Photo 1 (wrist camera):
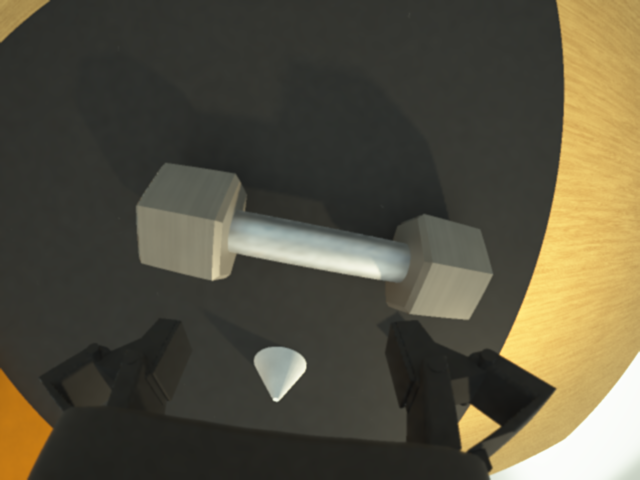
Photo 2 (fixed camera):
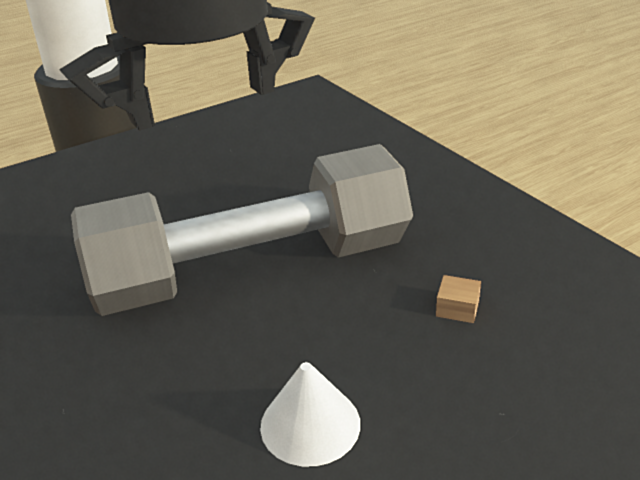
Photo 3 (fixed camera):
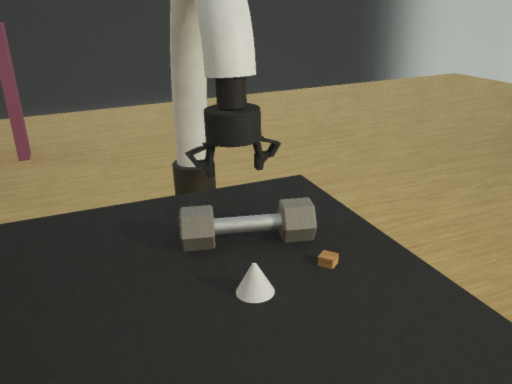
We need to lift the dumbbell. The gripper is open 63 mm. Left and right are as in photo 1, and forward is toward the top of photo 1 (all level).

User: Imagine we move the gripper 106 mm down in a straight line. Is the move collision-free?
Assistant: No
